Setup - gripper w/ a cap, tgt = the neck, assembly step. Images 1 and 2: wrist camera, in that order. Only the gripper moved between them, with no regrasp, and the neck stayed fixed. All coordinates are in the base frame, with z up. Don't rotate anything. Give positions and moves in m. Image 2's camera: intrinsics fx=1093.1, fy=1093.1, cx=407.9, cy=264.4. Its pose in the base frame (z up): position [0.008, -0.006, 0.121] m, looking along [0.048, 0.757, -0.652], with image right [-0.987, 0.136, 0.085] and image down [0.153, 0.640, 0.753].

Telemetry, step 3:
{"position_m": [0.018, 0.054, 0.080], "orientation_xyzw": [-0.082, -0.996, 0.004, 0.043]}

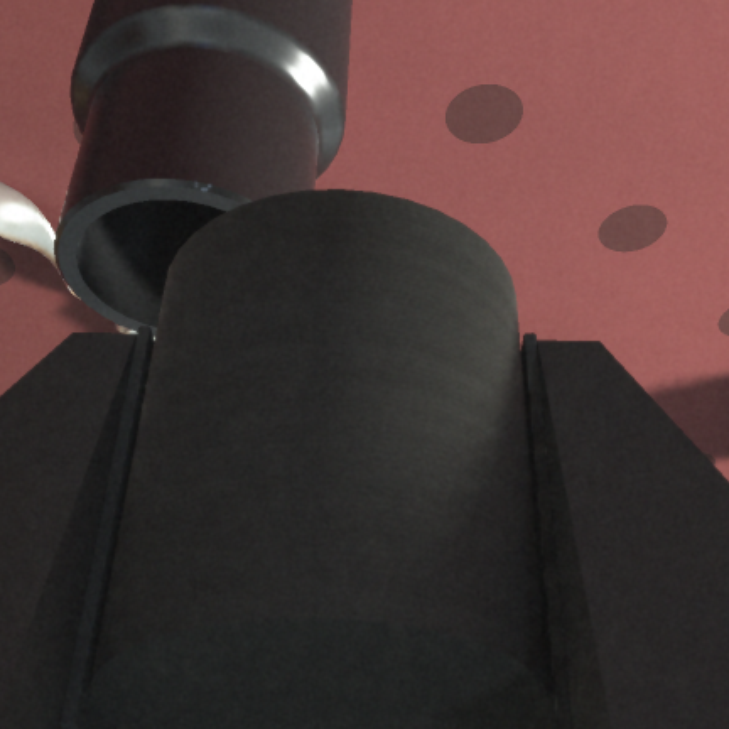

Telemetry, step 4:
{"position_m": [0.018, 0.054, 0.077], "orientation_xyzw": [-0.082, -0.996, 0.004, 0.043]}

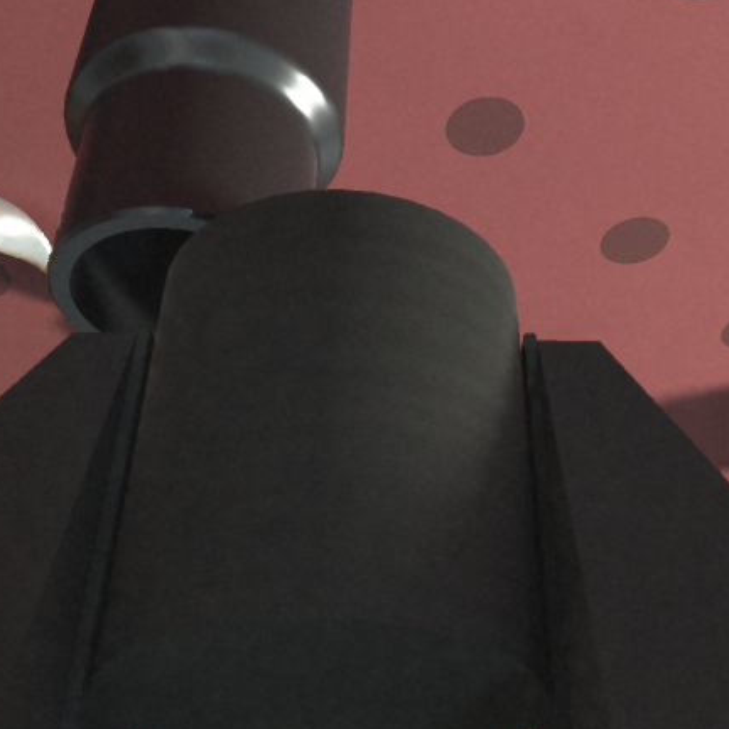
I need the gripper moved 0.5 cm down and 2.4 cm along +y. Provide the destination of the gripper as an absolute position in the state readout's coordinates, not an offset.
[0.018, 0.078, 0.072]

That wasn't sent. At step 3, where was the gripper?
[0.018, 0.054, 0.080]

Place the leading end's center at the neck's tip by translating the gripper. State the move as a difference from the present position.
[0.014, 0.005, -0.007]
